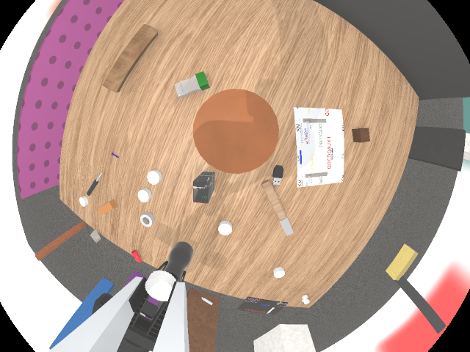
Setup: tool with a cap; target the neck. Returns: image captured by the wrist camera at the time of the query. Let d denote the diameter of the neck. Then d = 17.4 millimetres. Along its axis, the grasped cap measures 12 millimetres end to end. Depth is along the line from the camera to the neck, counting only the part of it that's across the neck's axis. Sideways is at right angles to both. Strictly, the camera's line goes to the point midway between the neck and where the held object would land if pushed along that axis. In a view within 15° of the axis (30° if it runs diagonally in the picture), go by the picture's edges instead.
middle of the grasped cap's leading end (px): (163, 281)
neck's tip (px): (170, 278)
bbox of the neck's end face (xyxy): [161, 271, 179, 286]
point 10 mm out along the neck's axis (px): (167, 285)
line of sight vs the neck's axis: 39 degrees
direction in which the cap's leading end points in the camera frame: [-0.10, 0.00, 0.99]
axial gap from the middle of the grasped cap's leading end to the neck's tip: 13.3 mm
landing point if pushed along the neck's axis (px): (167, 273)
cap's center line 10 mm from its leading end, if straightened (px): (159, 288)
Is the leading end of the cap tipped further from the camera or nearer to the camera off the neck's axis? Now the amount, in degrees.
0 degrees
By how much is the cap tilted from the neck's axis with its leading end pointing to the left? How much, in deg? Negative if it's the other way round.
1
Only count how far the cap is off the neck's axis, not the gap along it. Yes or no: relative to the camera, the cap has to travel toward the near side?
No
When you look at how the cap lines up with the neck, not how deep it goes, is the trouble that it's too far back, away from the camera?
No
